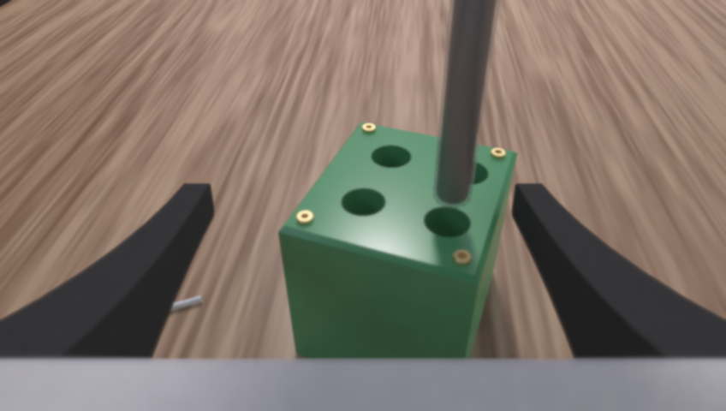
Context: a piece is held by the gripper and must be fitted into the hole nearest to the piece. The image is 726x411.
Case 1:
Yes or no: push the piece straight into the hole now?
Yes. It's lined up and straight, so slide it straight in.
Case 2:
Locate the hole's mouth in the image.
[447, 221]
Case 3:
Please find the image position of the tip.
[451, 197]
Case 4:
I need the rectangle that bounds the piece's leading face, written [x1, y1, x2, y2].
[434, 187, 468, 208]
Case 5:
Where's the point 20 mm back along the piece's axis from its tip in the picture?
[459, 131]
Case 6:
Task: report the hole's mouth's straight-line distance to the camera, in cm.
14.7 cm
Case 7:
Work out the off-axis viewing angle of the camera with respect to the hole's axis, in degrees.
49
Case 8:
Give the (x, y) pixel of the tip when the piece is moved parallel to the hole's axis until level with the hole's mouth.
[449, 219]
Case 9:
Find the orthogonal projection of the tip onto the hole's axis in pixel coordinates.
[449, 199]
